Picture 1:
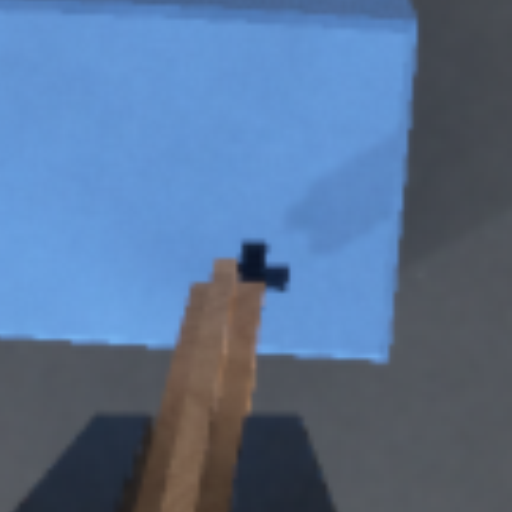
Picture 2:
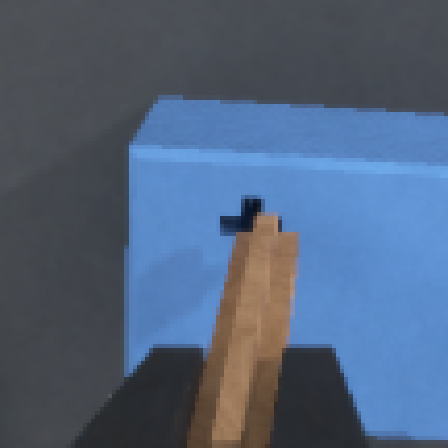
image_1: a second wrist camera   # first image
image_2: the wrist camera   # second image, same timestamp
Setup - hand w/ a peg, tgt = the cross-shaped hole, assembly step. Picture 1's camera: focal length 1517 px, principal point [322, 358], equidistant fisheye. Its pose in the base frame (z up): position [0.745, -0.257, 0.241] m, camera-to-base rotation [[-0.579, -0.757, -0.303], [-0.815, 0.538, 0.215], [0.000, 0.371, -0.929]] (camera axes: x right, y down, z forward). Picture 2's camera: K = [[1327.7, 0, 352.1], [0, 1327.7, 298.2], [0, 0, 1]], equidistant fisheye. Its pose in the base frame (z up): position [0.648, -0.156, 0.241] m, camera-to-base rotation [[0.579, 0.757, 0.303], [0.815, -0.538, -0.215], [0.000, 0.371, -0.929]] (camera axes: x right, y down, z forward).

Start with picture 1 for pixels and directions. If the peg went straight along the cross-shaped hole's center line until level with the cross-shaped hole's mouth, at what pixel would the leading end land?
[230, 276]
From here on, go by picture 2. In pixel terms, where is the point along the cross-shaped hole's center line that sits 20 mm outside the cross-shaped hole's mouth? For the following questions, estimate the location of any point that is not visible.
[241, 270]
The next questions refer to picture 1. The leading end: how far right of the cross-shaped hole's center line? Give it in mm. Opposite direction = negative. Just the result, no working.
-3.1
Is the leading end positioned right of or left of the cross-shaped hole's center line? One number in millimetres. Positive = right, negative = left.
-3.1
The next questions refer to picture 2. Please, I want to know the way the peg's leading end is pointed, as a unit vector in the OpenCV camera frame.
[0.00, -0.37, 0.93]
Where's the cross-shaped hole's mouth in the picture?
[250, 227]
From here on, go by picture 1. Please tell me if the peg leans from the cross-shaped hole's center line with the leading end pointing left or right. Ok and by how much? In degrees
0°
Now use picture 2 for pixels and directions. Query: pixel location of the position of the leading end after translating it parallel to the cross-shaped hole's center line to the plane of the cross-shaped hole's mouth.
[270, 228]
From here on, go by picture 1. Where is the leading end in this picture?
[227, 291]
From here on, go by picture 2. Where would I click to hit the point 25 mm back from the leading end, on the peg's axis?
[257, 300]
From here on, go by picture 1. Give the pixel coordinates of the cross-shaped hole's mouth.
[252, 276]
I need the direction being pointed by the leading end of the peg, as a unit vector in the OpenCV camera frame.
[0.00, -0.37, 0.93]
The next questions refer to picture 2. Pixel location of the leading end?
[267, 241]
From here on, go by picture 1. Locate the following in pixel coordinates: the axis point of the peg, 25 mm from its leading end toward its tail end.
[214, 359]
